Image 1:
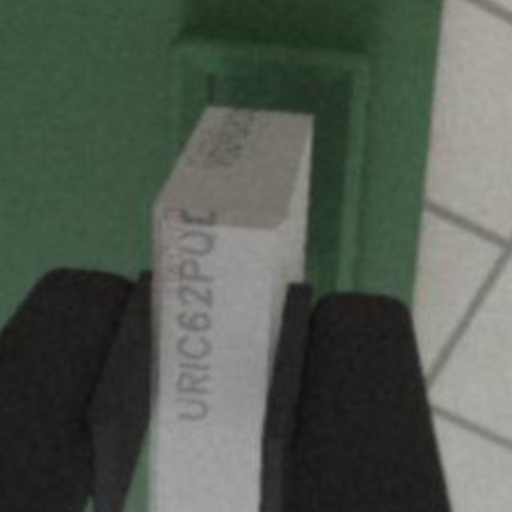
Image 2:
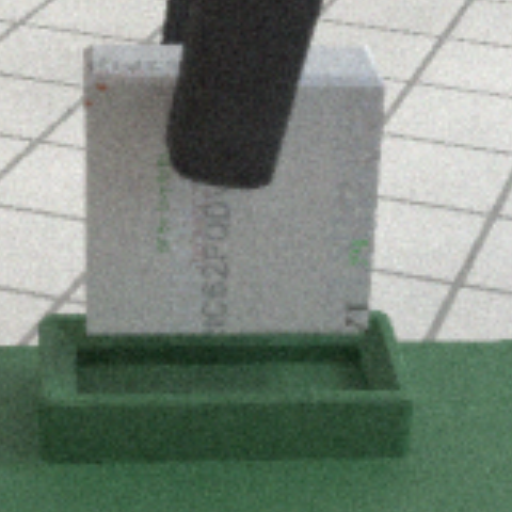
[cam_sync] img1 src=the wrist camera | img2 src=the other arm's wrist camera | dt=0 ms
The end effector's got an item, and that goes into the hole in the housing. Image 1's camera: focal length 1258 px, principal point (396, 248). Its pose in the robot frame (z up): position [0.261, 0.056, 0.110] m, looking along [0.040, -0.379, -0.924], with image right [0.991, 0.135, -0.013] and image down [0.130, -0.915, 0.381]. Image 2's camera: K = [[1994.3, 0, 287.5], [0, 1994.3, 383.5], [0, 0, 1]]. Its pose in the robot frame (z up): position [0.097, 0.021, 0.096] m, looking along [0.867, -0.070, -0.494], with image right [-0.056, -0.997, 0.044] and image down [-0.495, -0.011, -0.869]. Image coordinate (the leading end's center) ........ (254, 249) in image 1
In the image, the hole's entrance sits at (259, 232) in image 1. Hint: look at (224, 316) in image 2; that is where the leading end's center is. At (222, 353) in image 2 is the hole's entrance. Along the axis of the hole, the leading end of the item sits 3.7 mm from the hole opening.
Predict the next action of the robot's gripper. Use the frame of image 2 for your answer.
It's lined up and straight, so guide it straight in.
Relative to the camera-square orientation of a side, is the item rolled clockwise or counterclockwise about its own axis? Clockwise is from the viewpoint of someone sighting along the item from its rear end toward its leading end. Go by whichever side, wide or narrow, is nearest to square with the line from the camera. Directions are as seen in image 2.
counterclockwise
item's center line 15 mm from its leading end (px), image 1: (230, 328)
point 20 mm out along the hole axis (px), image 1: (227, 335)
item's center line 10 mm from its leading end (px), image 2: (227, 213)
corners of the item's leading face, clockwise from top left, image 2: (93, 299), (348, 297), (358, 333), (94, 336)
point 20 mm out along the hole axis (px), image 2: (229, 145)
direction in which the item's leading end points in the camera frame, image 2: [-0.04, 0.87, 0.49]
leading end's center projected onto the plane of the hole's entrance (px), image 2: (223, 353)
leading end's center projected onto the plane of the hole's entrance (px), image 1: (259, 233)
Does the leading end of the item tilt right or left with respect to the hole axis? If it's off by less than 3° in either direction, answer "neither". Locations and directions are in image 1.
neither
